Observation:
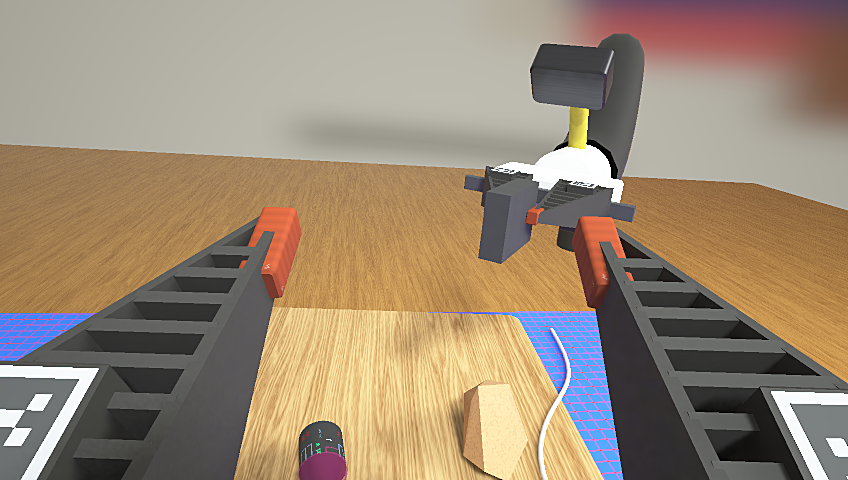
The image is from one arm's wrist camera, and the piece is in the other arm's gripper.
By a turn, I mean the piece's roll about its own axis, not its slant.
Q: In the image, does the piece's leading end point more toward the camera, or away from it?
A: toward
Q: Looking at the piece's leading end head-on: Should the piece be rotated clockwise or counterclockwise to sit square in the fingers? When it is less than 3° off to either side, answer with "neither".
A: neither
